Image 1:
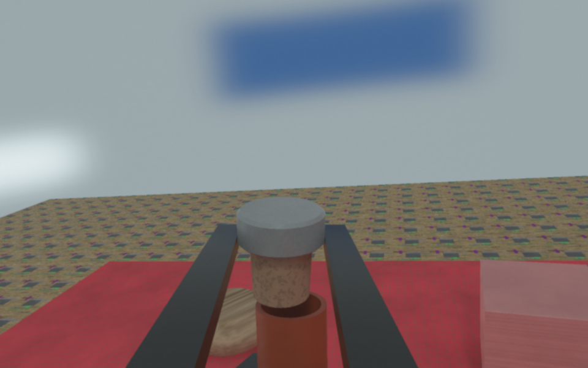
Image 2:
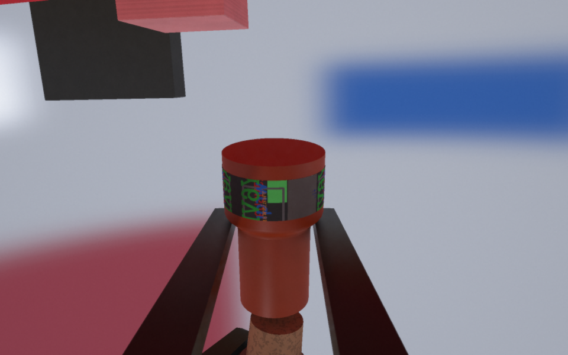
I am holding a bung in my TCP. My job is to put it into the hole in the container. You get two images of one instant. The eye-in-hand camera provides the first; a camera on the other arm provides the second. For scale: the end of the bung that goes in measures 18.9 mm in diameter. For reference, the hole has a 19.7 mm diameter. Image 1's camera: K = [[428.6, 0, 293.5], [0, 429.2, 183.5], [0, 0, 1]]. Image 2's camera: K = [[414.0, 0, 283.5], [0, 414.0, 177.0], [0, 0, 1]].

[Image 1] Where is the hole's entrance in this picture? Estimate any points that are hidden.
(291, 303)
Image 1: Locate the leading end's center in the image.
(281, 292)
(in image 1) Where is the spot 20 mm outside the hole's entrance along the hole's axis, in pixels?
(289, 244)
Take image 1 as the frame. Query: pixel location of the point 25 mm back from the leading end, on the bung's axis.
(281, 217)
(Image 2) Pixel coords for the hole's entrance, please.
(274, 295)
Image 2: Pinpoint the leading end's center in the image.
(277, 318)
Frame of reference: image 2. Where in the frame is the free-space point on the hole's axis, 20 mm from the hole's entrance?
(274, 343)
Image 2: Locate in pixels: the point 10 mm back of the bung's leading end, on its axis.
(274, 344)
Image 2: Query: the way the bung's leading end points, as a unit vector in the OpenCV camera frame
[0.08, -0.97, -0.24]
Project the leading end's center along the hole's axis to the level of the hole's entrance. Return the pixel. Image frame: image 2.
(276, 304)
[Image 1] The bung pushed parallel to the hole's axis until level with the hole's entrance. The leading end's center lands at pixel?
(281, 308)
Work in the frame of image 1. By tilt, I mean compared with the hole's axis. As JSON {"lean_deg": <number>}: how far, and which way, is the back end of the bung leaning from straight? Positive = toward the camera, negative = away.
{"lean_deg": 7}
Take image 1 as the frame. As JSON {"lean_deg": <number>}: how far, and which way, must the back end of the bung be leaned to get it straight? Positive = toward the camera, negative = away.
{"lean_deg": -7}
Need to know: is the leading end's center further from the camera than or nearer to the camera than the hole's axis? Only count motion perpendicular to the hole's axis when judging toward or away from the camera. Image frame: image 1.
Nearer
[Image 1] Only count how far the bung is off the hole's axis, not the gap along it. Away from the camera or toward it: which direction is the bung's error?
Toward the camera.
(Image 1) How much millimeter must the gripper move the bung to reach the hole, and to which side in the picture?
3 mm to the right
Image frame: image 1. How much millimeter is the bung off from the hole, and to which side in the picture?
3 mm to the left
